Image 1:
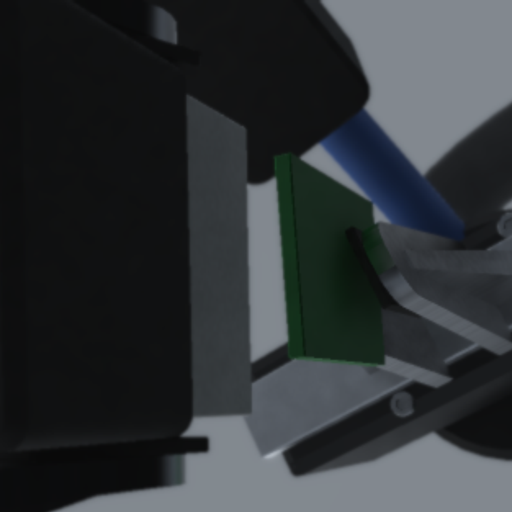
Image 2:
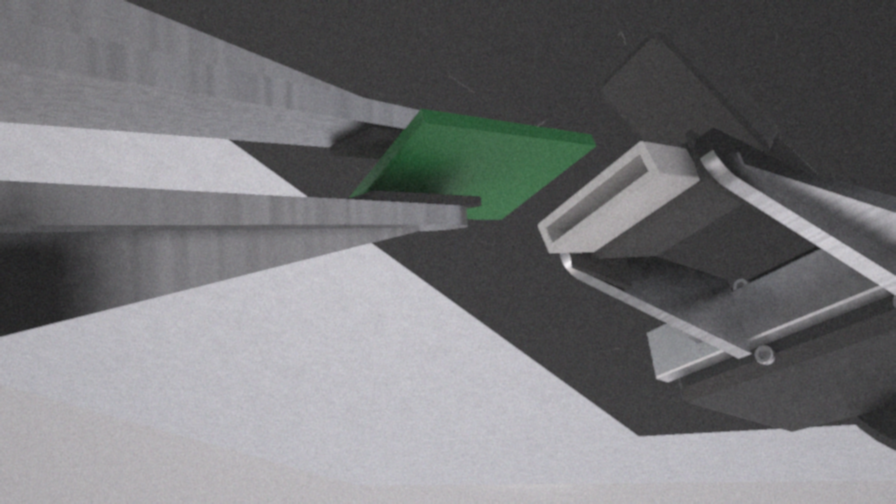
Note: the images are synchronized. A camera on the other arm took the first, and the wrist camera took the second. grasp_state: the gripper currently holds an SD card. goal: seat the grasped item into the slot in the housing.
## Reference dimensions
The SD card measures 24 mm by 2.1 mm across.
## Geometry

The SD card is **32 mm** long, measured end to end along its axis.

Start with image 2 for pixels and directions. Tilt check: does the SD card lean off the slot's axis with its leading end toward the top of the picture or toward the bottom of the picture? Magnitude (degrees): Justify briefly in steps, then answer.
Leading end at (543, 180)
30 mm back along its center line: (390, 170)
If it were straight, that would be at (390, 168)
The difference has a component of 1.7 px toward the bottom of the picture
At about 7.37 px/mm, that's 1.7 / 7.37 = 0.2 mm
Its back end leans asin(0.2 / 30) = 0° that way
=> 0°
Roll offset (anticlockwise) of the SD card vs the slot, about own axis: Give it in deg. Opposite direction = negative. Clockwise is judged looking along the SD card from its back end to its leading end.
-3
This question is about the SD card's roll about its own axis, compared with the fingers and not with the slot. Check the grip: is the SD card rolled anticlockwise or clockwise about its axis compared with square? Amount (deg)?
anticlockwise, 22°
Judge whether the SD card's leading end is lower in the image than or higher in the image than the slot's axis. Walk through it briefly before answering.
Leading end at (543, 180), slot at (592, 201)
Gap along the axis ≈ 16.4 mm
Pushed straight in, it lands at (604, 185)
Its miss has a component of 16.9 px toward the top of the picture
Scale that way ≈ 5.33 px/mm
Offset = 16.9 / 5.33 = 3.2 mm
=> higher
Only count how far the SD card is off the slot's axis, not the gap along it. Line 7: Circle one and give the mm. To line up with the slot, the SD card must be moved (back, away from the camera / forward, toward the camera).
Back, away from the camera, 2.5 mm
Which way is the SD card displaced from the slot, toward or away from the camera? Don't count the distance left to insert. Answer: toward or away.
toward
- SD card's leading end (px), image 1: (289, 255)
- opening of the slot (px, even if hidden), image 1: (217, 274)
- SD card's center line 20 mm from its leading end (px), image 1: (345, 275)
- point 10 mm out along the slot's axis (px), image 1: (258, 284)
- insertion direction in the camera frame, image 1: [-0.50, 0.02, -0.86]
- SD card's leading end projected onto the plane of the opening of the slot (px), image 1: (226, 234)
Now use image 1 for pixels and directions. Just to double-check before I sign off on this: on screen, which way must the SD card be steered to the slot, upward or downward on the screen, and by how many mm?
Downward, 4.0 mm
